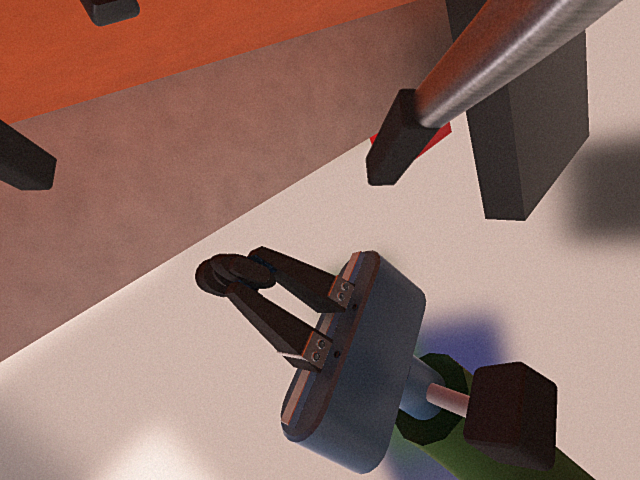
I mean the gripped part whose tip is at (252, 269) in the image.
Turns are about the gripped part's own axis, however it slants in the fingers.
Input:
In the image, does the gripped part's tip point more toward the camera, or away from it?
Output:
Toward
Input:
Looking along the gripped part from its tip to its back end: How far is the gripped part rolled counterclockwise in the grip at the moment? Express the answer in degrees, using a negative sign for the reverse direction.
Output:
12
